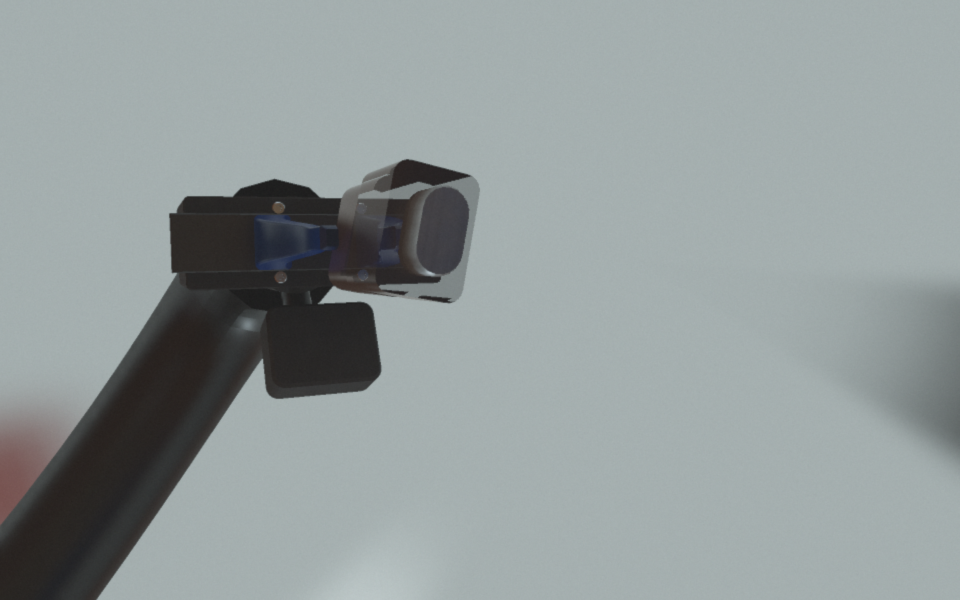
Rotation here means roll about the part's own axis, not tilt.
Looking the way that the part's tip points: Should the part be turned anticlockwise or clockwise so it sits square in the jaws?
clockwise

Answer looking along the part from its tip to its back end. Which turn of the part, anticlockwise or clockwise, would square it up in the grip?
anticlockwise
